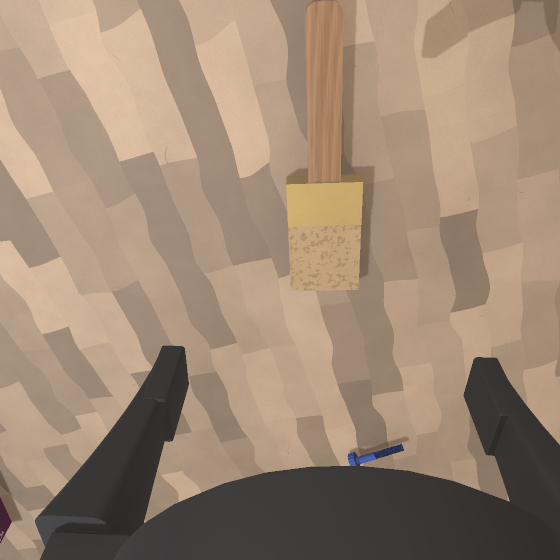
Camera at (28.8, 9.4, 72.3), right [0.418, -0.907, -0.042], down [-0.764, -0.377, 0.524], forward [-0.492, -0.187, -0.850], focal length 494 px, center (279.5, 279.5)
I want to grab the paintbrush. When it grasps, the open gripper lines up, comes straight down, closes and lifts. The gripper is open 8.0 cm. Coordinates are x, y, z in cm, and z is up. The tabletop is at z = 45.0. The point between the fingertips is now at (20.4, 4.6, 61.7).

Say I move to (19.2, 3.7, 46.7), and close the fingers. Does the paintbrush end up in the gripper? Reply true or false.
false

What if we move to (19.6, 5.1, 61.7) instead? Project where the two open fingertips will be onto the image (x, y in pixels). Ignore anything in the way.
(163, 380) and (438, 391)

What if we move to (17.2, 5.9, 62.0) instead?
(111, 429) and (370, 440)
